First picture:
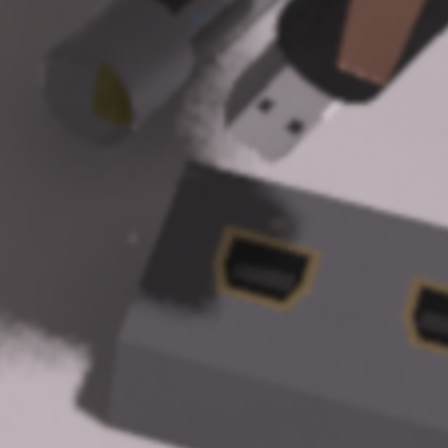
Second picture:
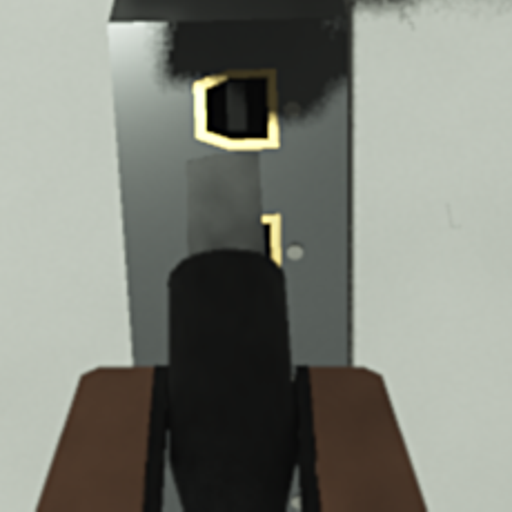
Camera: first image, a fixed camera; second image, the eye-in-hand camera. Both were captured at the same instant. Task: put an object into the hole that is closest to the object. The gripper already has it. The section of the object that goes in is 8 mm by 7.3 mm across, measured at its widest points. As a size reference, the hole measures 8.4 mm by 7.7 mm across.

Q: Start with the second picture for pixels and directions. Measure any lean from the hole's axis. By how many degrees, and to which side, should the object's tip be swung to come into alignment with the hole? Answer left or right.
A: 3 degrees, right
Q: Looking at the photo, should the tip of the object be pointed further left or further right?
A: It should be pointed further right.
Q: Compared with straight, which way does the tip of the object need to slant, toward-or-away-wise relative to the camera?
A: Away from the camera
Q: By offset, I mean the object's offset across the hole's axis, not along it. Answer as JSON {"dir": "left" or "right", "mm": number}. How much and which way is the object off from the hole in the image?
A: {"dir": "left", "mm": 1.5}
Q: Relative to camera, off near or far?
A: Near
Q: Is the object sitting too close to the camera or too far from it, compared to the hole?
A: Too close
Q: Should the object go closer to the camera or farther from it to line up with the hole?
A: Farther
